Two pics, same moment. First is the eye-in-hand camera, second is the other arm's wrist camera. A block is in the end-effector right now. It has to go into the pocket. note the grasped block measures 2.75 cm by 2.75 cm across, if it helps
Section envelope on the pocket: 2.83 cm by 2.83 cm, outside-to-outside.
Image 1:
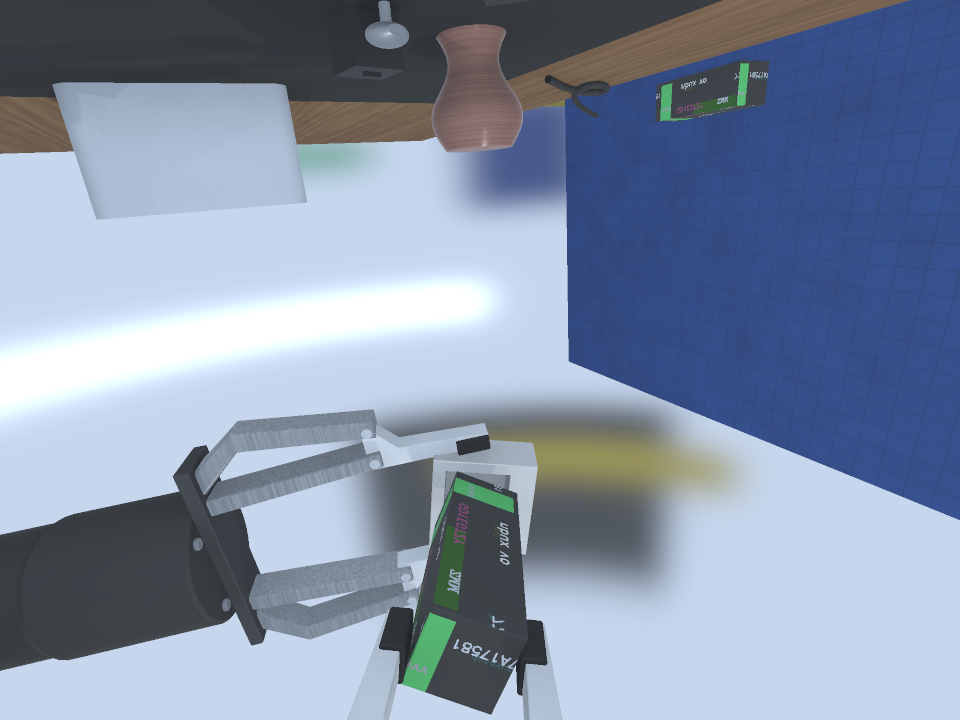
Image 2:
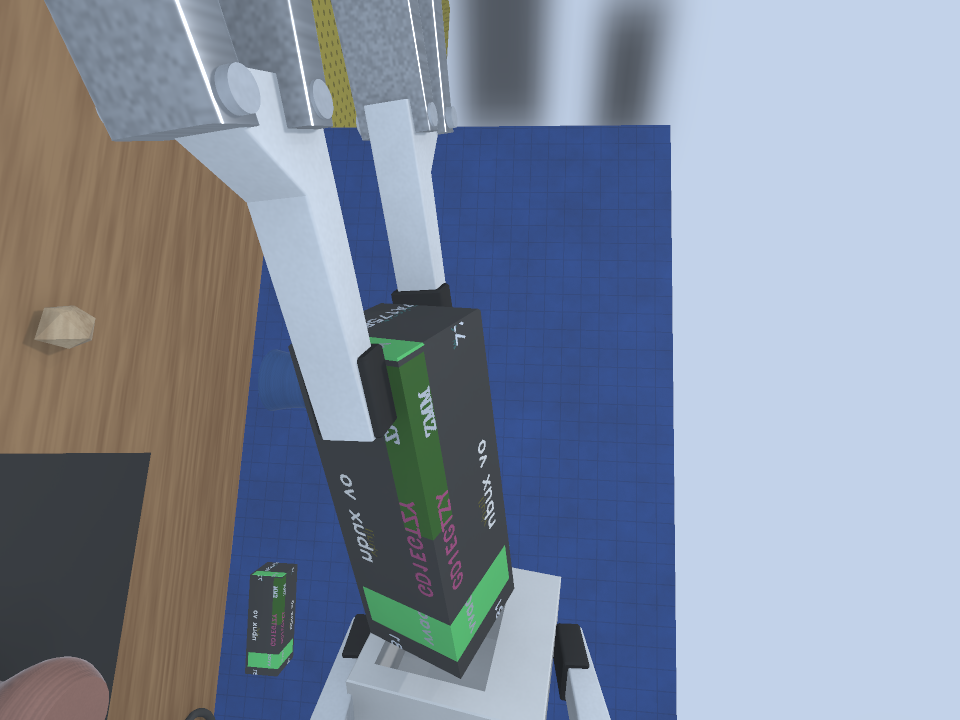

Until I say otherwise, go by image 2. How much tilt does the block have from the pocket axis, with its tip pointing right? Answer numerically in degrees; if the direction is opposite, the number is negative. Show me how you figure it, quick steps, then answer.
Tip at [445, 611]
50 mm back along its center line: [412, 451]
If it were straight, that would be at [440, 448]
The difference has a component of 28.1 px left
At about 4.46 px/mm, that's 28.1 / 4.46 = 6.3 mm
Its rear end leans asin(6.3 / 50) = 7° that way, so its tip points right
=> 7
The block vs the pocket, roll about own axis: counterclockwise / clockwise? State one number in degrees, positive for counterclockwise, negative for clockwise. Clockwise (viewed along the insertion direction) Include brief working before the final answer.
Across its tip, its midline runs from [404, 593] to [490, 630]
Matched to the pocket, that would run from [397, 604] to [495, 617]
So it's rolled about 16° clockwise
=> -16
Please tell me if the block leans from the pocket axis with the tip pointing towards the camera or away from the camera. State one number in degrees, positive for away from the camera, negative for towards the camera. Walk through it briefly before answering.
If it were straight, the block would be seen about 41° from end-on
It's seen about 41° from end-on
Its rear end leans 41 - 41 = 0°
=> 0
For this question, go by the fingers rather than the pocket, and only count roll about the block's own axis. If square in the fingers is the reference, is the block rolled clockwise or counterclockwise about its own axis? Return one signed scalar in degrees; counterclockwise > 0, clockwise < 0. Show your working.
Across its tip, its midline runs from [404, 593] to [490, 630]
Square in the fingers, that would run from [397, 604] to [495, 617]
So it's rolled about 16° clockwise
=> -16
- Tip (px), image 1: [475, 508]
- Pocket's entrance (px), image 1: [475, 500]
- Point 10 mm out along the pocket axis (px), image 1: [475, 514]
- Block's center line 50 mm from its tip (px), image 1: [469, 587]
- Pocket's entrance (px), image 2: [445, 627]
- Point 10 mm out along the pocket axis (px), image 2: [445, 599]
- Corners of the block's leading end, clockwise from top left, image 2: [432, 558], [514, 589], [461, 680], [371, 634]
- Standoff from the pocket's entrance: 6.0 mm
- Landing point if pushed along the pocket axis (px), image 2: [445, 627]
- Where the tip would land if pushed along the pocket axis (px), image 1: [475, 500]
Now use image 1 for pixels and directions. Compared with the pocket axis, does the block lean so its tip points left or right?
Right
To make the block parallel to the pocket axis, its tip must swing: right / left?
Left
